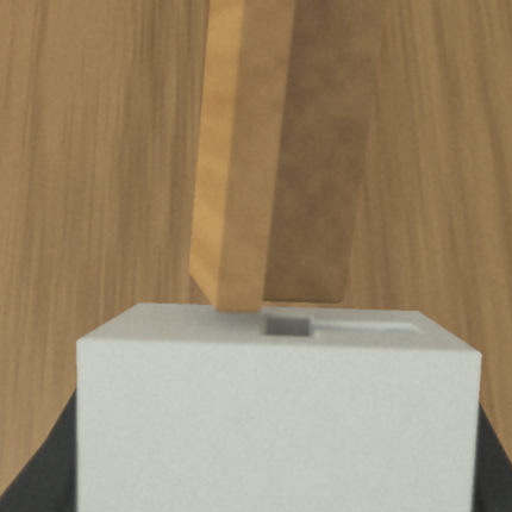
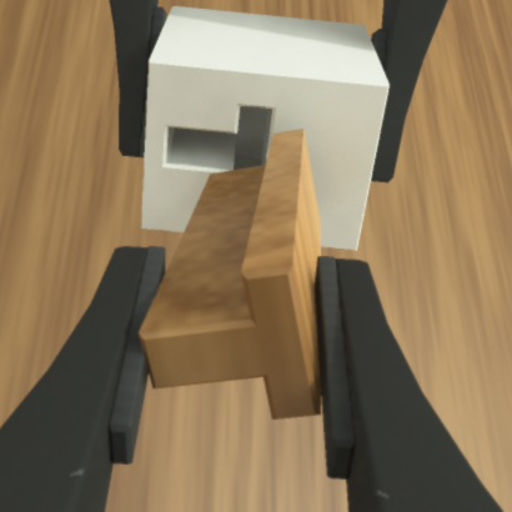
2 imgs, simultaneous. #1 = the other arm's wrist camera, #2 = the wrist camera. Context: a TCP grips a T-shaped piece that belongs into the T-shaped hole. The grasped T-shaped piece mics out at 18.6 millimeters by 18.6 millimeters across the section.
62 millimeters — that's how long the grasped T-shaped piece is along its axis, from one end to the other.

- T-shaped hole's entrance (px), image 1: (339,325)
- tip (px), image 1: (268,295)
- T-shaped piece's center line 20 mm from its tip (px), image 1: (285,142)
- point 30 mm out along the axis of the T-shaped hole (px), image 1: (349,84)
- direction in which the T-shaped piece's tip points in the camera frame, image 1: [-0.10, 0.95, 0.29]
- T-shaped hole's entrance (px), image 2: (216,151)
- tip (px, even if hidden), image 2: (262,183)
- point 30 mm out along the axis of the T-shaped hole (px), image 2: (205,233)
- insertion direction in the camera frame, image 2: [0.06, -0.45, 0.89]
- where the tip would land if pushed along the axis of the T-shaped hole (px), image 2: (263,175)
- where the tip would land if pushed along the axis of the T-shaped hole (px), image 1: (267,319)
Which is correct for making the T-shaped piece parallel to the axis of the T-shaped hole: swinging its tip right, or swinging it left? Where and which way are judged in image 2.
left
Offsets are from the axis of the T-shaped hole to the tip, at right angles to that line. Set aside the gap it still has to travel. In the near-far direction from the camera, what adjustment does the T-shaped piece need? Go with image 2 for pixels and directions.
Move it nearer the camera.
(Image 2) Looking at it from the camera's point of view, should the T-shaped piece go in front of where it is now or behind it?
front
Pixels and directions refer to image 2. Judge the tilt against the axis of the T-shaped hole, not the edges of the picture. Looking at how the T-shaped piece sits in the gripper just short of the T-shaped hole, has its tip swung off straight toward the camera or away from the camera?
Its tip has swung 9° away from the camera.
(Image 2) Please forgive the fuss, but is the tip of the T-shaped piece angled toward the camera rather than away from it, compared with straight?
No
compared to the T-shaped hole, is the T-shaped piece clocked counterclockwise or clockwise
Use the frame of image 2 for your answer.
counterclockwise
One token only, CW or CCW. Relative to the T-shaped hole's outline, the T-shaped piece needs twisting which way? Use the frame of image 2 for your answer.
CW
